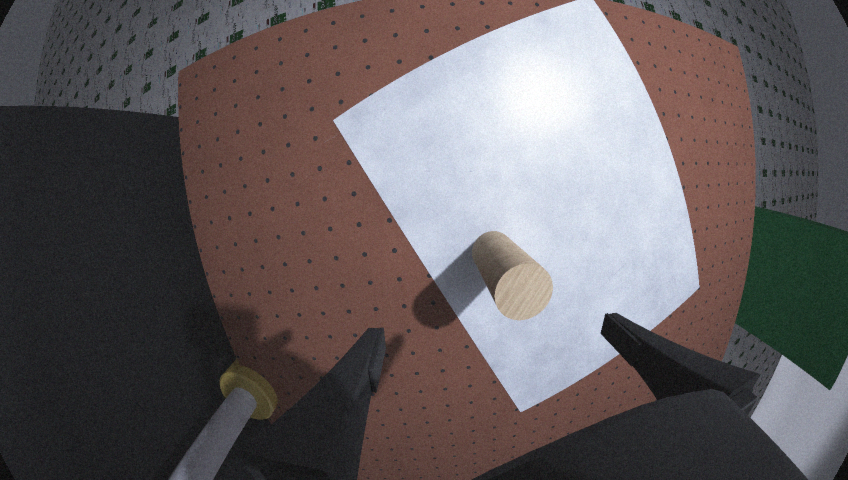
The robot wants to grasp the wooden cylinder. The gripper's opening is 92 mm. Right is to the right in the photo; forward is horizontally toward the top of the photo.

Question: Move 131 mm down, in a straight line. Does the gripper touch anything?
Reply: Yes
